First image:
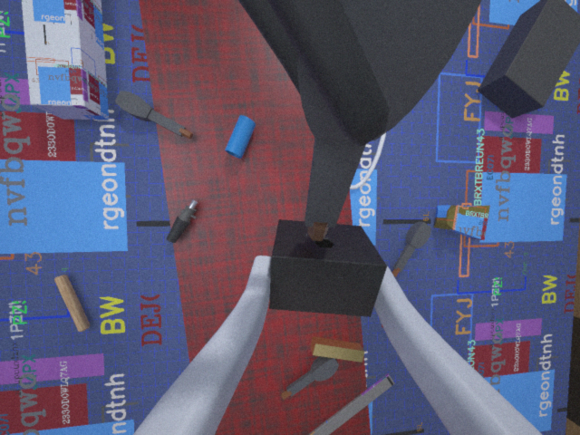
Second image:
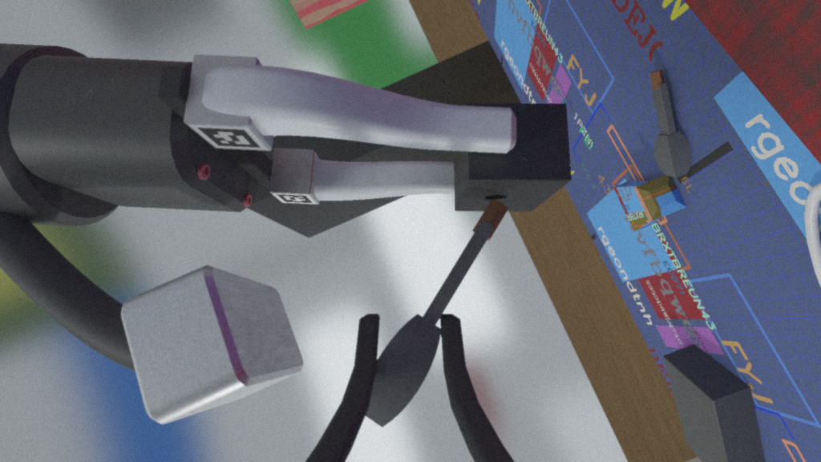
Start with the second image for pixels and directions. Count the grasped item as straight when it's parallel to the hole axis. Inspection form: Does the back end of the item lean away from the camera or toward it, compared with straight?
The back end leans 10° toward the camera.

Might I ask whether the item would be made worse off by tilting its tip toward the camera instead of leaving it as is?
No

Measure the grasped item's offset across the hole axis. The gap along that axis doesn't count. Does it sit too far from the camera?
No.

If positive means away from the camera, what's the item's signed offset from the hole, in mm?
-3.2 mm

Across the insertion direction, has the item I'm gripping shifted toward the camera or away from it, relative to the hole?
It has shifted toward the camera.

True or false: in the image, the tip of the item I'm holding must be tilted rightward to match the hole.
False

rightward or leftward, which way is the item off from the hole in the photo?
rightward

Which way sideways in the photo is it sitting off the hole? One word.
right
